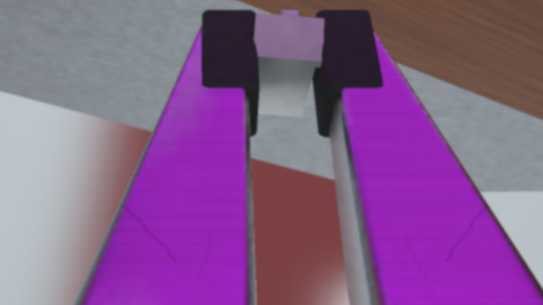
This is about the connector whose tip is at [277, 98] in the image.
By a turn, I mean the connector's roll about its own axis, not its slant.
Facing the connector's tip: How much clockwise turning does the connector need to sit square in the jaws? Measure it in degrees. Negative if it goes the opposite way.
5

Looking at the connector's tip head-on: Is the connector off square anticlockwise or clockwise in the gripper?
anticlockwise

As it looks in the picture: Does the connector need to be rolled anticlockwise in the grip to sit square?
yes

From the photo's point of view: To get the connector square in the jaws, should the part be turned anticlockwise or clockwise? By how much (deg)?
anticlockwise, 5°
